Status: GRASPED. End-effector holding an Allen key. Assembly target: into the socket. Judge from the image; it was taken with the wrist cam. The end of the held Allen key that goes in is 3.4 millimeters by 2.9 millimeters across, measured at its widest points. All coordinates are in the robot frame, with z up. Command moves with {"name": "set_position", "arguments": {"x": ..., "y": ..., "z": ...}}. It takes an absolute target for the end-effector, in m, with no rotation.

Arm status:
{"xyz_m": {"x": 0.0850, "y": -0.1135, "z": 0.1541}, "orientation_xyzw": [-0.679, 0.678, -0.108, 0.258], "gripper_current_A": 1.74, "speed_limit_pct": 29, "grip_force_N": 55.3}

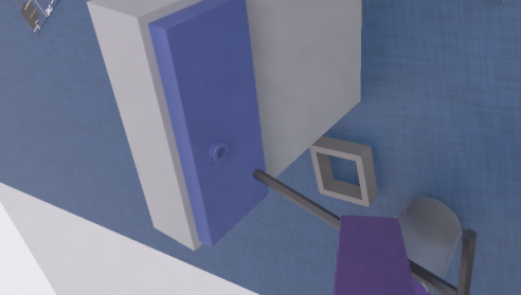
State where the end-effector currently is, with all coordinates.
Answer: {"x": 0.0850, "y": -0.1135, "z": 0.1541}
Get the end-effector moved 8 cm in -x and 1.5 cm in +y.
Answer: {"name": "set_position", "arguments": {"x": 0.0050, "y": -0.0985, "z": 0.1541}}
